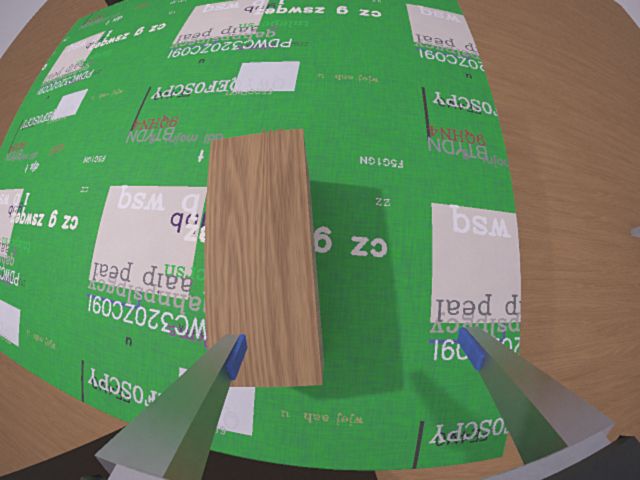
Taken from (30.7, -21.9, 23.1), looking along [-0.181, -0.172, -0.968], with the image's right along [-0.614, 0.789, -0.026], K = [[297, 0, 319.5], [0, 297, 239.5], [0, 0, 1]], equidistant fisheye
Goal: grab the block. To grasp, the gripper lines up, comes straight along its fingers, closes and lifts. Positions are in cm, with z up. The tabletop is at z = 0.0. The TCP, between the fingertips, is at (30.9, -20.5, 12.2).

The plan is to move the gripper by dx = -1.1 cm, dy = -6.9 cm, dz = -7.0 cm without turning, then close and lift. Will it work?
Yes.
